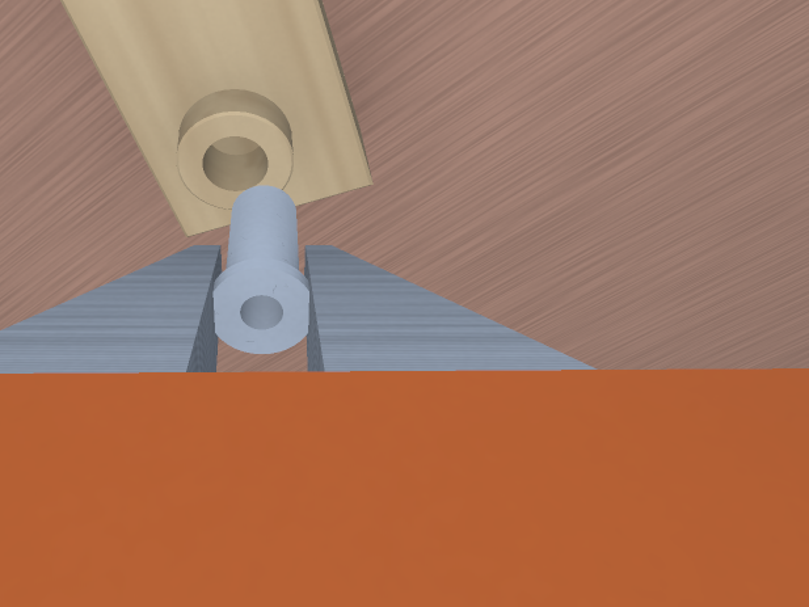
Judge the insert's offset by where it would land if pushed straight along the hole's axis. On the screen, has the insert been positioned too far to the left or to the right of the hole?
It has been positioned too far to the right.
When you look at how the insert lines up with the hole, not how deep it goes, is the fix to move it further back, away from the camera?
Yes
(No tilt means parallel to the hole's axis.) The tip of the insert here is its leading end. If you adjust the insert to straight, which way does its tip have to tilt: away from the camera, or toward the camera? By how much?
Toward the camera, 8 degrees
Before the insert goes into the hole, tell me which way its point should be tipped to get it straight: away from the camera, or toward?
Toward
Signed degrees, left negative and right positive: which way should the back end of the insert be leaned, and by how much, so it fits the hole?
+2°
